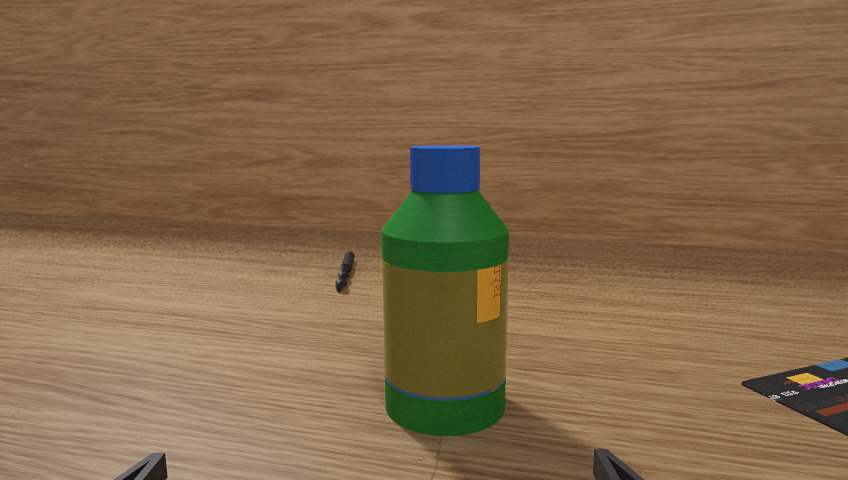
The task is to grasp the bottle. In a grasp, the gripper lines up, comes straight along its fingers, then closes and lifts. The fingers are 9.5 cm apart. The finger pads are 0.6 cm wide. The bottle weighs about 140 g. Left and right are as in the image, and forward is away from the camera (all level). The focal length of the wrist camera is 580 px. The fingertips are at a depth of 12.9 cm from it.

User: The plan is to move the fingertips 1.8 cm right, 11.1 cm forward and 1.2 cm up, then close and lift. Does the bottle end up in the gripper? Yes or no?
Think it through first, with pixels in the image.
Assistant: Open fingertips: (326, 278) and (560, 276)
Their height above the table: 5.9 cm
Way in: clear.
The fingers overlap it by 1.9 cm from their tips.
Width at the pads: 4.9 cm
Once gripped, the pads press on it about 15° from head-on.
Weight: about 140 g
Center of mass: (445, 301)
The pads can hold that.
Answer: Yes
